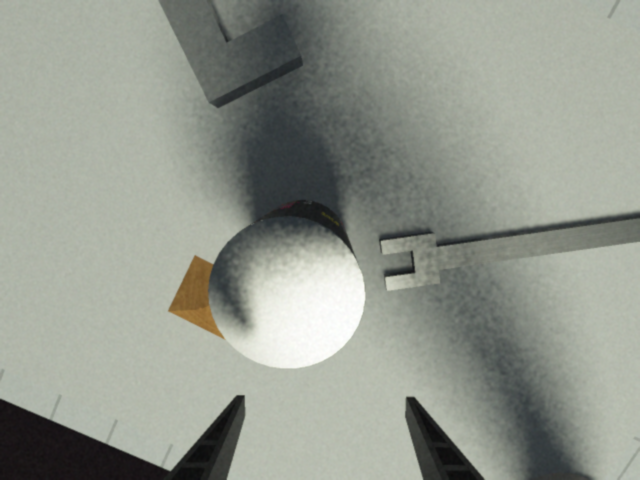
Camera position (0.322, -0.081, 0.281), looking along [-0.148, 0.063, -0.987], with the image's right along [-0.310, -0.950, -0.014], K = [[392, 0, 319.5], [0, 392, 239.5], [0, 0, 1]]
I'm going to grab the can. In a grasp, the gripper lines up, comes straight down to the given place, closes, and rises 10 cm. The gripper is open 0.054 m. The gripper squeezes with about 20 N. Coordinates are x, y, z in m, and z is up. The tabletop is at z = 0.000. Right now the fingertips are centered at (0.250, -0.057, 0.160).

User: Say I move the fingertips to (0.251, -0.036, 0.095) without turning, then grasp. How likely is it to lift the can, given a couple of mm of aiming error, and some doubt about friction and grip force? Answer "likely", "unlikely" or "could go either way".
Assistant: unlikely

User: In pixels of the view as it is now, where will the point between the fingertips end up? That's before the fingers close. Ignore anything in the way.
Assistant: (285, 340)

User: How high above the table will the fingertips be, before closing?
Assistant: 0.095 m
